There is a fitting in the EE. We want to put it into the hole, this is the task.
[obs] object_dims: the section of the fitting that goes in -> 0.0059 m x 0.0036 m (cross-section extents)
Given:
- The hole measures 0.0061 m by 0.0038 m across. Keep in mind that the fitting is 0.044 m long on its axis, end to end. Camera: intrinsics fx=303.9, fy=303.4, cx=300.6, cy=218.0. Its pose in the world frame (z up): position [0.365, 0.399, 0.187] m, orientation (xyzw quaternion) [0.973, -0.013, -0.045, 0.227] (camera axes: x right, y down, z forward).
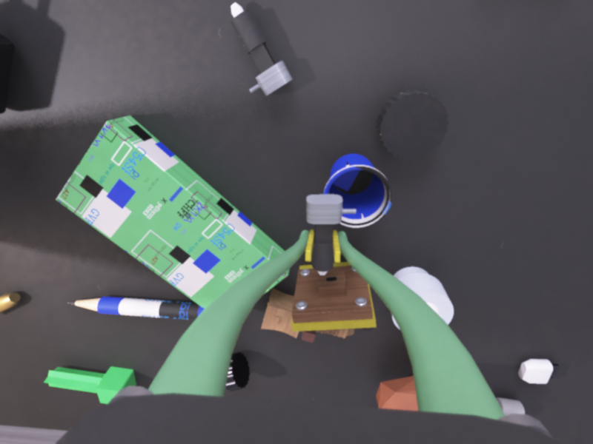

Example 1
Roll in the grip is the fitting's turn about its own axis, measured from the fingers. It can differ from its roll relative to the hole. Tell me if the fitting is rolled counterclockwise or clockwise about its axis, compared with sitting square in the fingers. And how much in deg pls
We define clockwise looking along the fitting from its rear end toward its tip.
Hard to tell from this view: probably between 1° clockwise and 38° counterclockwise. A closer look or another angle would help.

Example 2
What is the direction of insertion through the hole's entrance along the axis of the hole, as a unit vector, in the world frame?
[0.11, -0.99, 0.00]

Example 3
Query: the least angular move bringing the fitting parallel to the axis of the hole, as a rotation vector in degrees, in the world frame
[-2, 0, 8]

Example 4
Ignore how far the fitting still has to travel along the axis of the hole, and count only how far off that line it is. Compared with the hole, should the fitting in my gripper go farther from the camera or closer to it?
It should go farther from the camera.

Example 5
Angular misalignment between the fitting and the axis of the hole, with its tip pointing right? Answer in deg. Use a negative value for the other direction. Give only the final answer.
-8

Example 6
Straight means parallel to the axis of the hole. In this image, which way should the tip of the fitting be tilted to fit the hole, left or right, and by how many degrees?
Right, 8 degrees

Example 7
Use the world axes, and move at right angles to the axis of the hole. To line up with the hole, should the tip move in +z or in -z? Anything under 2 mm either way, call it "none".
-z

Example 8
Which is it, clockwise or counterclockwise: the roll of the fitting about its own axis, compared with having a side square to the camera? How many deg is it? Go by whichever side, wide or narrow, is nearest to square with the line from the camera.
Can't tell exactly from this view: somewhere between 5° clockwise and 34° counterclockwise. I'd look again from closer, or from another side.

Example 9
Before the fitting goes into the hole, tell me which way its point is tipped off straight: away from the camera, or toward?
Away

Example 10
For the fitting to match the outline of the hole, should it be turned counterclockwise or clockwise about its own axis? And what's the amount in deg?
Hard to tell from this view: probably between 18° clockwise and 21° counterclockwise. I'd look again from closer, or from another side.

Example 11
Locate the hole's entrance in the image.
x=331, y=278

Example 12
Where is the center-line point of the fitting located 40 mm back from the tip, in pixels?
x=324, y=207

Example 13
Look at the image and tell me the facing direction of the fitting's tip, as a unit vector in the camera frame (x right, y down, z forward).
[0.01, 0.88, 0.47]

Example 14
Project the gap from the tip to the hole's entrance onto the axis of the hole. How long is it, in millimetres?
14.9 mm

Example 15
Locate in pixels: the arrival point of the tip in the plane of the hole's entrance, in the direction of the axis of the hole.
x=325, y=295

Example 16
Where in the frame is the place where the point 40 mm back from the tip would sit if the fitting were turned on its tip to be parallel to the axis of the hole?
x=312, y=206
